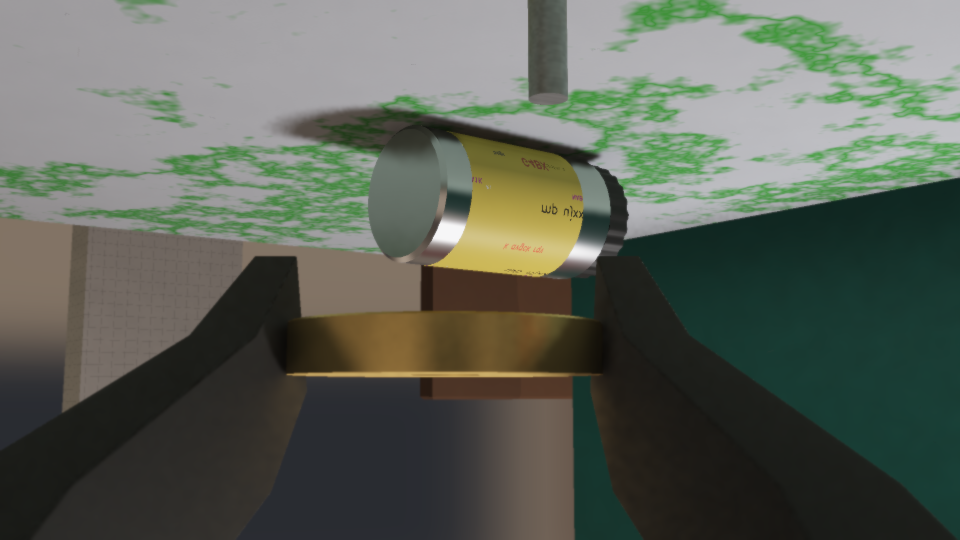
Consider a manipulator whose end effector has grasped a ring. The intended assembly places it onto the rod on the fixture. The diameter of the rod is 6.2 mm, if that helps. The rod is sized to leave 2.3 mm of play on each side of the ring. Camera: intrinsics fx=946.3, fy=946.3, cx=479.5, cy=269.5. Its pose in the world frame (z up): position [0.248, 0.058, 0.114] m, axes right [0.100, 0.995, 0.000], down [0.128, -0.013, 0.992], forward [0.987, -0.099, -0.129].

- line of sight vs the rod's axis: 72 deg
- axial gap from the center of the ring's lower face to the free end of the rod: 35.6 mm
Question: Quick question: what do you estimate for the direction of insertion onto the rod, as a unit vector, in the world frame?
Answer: [0.00, 0.00, -1.00]
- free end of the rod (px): (548, 99)
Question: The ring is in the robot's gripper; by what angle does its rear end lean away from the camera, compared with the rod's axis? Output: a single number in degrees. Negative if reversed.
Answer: 0
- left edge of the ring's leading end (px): (291, 323)
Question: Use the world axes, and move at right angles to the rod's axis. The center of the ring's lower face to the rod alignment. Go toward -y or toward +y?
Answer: +y
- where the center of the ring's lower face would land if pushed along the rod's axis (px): (446, 90)
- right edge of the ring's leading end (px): (601, 323)
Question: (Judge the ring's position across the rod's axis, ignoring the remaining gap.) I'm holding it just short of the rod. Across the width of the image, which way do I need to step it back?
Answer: To the right.
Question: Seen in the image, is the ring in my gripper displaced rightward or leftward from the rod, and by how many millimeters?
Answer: Leftward, 15.7 mm
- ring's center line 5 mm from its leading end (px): (445, 357)
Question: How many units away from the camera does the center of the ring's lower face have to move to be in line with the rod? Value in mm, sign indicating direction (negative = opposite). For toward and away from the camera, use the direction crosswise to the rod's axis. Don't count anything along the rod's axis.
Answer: +4.7
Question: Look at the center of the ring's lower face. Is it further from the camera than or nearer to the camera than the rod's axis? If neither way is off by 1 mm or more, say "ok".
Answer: nearer
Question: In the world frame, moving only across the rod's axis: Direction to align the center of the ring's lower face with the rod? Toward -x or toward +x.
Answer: +x
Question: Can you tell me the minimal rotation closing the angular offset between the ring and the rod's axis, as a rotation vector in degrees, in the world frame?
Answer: [0, 0, 0]
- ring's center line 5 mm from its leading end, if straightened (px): (445, 357)
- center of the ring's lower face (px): (445, 323)
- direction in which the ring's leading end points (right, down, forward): [0.00, -0.99, 0.13]
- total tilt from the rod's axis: 0 deg
